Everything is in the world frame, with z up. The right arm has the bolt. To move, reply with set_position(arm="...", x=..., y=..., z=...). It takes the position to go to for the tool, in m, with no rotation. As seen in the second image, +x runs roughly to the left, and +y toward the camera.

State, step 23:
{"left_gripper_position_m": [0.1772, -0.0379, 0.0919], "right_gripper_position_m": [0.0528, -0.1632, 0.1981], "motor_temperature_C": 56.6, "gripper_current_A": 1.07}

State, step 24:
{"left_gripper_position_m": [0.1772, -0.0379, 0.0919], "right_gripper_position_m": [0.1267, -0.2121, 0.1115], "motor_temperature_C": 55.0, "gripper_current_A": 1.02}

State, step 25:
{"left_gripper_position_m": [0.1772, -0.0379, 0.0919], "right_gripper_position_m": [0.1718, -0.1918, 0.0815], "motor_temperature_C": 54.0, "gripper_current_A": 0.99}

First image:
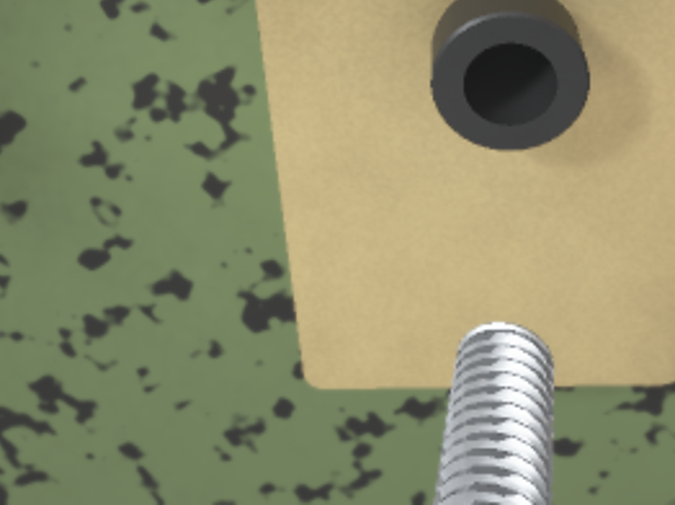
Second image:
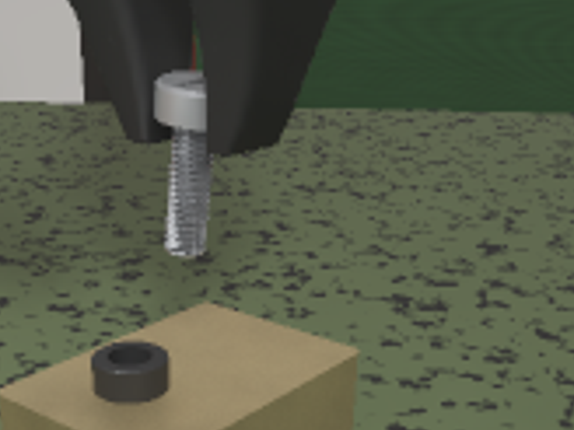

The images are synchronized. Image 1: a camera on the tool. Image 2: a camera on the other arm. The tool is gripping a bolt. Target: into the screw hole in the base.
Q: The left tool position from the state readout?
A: [0.1772, -0.0379, 0.0919]

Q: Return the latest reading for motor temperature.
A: 54.0 C

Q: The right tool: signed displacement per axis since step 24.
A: [0.0451, 0.0203, -0.0300]
